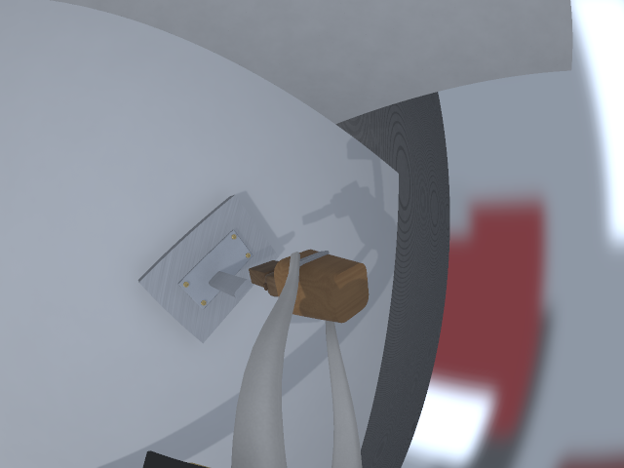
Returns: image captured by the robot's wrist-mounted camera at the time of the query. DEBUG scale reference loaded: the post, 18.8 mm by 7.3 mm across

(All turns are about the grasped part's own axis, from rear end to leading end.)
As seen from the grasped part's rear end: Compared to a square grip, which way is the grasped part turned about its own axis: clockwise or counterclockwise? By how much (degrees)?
27° clockwise
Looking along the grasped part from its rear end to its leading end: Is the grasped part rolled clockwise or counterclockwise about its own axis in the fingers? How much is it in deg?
27° clockwise
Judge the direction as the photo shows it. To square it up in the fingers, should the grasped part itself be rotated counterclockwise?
Yes
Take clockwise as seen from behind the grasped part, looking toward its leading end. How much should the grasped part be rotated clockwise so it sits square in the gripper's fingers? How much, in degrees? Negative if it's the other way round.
-27
